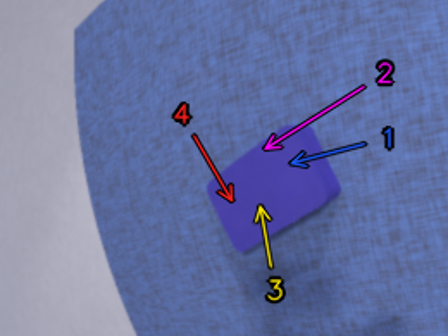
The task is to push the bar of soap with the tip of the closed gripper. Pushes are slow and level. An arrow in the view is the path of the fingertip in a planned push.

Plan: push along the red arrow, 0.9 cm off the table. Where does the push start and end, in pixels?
From (194, 135) to (231, 200)

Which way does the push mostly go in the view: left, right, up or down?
down

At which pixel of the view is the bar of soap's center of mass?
(270, 189)

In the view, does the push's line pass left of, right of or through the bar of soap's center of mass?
Left of it

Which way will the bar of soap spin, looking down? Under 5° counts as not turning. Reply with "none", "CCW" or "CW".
CCW
